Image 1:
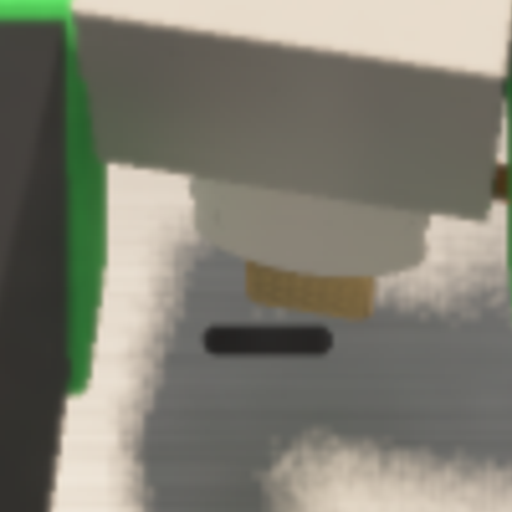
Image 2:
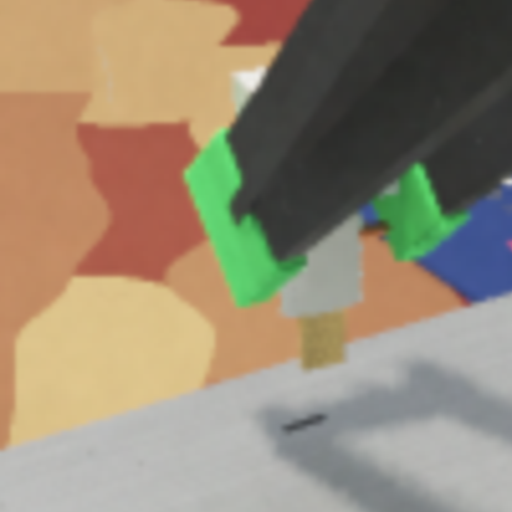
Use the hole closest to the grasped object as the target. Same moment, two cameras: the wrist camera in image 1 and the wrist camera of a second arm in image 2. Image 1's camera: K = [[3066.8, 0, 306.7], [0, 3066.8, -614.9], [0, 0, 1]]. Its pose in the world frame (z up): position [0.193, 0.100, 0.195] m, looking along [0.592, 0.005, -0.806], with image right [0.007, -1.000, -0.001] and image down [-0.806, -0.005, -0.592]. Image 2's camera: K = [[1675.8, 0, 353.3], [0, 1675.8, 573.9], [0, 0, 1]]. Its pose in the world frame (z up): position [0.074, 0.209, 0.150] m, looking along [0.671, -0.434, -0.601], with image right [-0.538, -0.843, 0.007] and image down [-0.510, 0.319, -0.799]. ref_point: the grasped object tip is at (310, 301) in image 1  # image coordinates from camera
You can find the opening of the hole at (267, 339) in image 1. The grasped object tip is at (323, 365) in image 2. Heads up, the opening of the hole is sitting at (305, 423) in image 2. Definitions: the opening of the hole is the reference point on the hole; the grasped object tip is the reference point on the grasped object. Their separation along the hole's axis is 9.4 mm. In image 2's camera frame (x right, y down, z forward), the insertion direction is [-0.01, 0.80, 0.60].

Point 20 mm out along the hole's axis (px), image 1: (263, 208)
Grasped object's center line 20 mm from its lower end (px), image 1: (308, 147)
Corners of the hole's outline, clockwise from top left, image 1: (203, 323), (332, 324), (332, 356), (202, 355)
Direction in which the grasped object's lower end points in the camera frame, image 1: [0.01, 0.61, 0.79]
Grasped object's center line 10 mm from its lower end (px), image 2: (321, 301)
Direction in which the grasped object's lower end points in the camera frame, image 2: [0.01, 0.81, 0.58]
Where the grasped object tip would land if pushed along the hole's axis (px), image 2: (323, 421)
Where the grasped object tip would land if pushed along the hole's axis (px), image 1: (310, 359)
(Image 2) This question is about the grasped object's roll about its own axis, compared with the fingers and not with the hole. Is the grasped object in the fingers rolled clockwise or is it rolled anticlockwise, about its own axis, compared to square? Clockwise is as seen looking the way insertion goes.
Clockwise
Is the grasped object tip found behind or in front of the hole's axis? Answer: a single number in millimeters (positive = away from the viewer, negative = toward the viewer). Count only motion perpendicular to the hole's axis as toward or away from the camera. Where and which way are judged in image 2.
+0.3
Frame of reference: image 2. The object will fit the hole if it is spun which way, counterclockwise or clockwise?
counterclockwise
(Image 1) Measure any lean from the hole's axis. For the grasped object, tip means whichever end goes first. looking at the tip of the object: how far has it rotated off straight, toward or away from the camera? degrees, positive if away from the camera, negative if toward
-2°
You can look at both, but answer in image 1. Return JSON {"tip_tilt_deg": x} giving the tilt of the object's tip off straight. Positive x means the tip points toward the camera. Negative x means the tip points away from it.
{"tip_tilt_deg": 2}
